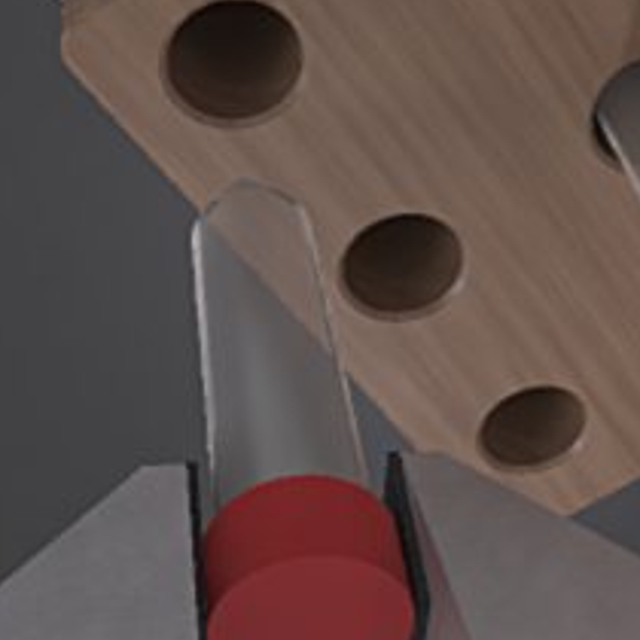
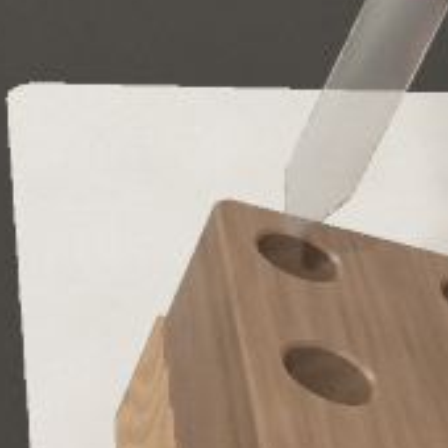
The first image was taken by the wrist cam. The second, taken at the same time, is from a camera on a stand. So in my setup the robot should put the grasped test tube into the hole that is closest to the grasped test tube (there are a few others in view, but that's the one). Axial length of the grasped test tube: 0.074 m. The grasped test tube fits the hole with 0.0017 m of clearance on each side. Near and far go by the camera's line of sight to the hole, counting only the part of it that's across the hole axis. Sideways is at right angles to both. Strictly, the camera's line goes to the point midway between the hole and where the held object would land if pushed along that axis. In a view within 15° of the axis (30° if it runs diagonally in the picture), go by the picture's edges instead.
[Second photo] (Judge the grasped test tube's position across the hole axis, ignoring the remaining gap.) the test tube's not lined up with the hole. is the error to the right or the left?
to the left
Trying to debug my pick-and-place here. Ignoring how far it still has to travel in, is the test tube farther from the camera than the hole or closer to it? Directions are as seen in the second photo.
Closer
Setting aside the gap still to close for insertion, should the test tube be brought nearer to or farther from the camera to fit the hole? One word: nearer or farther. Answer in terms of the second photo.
farther
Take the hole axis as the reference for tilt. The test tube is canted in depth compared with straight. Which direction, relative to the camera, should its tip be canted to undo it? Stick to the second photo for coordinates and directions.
Away from the camera
